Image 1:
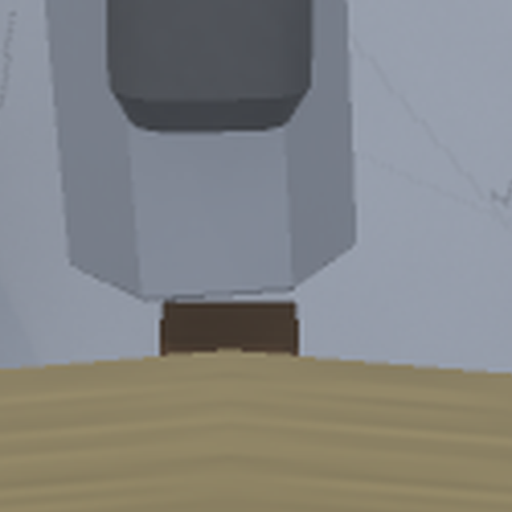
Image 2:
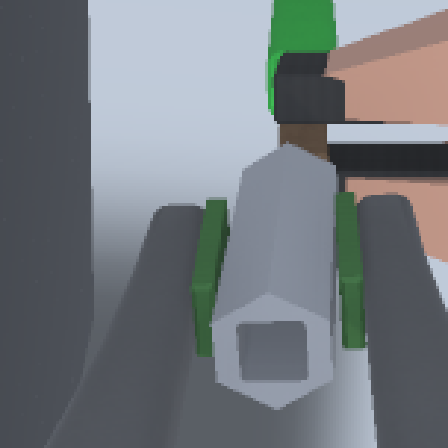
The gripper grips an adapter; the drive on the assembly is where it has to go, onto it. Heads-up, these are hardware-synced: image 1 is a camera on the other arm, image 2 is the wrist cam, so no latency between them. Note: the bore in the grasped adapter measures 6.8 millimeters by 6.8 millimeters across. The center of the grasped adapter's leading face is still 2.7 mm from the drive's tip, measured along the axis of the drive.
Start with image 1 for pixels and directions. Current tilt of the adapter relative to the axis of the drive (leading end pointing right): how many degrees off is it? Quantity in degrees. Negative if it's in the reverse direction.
+4
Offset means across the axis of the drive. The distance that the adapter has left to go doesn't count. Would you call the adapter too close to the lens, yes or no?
No
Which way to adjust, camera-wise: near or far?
Near.
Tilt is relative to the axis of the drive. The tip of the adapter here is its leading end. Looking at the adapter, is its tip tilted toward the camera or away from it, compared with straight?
toward
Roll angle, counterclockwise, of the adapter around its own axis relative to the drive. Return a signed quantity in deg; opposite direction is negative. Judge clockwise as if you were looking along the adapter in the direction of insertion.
+2
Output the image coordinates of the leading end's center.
x=213, y=259
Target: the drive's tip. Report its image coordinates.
x=229, y=325
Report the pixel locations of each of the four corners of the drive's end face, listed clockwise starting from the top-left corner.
x=162, y=300, x=296, y=300, x=300, y=351, x=158, y=351
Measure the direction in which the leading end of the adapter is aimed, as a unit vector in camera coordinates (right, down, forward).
[0.06, 0.90, 0.43]
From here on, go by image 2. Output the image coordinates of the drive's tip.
x=303, y=178
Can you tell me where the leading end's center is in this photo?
x=290, y=191
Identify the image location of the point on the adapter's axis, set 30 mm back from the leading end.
x=277, y=312
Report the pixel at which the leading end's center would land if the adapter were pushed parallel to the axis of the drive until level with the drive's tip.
x=291, y=183
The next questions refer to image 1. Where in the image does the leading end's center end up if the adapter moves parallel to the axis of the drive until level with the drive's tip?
x=213, y=313
